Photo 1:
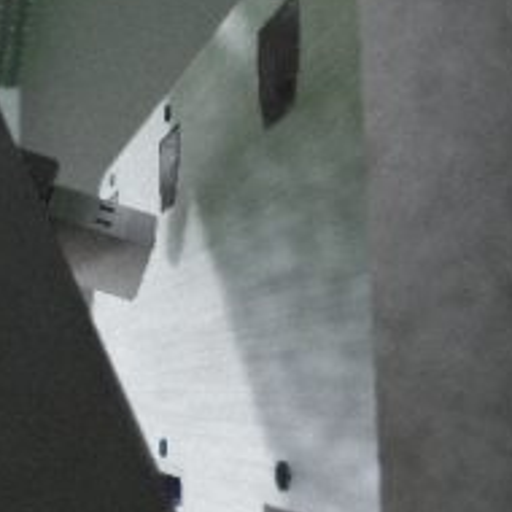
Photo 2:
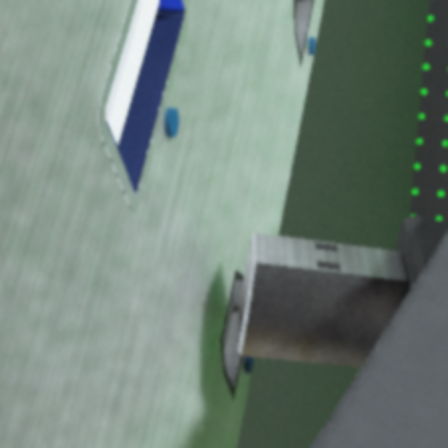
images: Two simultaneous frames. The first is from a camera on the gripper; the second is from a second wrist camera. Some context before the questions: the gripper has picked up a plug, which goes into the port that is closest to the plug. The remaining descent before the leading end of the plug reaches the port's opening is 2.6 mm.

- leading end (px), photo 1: (147, 261)
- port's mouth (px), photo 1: (168, 170)
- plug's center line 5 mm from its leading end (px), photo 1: (102, 247)
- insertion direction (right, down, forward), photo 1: [0.99, 0.07, 0.09]
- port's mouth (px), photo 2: (235, 328)
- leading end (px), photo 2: (245, 289)
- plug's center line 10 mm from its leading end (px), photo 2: (373, 304)
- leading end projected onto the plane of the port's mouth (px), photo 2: (210, 287)
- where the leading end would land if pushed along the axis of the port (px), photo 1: (171, 262)
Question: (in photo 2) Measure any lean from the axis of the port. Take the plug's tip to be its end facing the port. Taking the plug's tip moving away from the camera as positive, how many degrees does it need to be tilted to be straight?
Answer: 15.1°
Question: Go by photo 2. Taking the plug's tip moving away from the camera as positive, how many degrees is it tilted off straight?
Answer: -15.1°
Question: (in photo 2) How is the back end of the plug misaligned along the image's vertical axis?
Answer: Tilted down
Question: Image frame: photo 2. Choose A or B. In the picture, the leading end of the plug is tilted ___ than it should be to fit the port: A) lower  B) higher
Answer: B
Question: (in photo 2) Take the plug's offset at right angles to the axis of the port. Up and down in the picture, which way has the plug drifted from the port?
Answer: Up
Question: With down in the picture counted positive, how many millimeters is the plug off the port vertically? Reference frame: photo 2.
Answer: -3.2 mm
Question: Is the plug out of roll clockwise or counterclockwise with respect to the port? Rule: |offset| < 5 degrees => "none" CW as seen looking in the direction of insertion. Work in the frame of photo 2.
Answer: clockwise
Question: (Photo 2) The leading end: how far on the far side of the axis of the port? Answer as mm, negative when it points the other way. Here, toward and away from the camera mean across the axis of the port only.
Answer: -10.2
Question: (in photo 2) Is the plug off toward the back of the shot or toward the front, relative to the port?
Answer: Toward the front
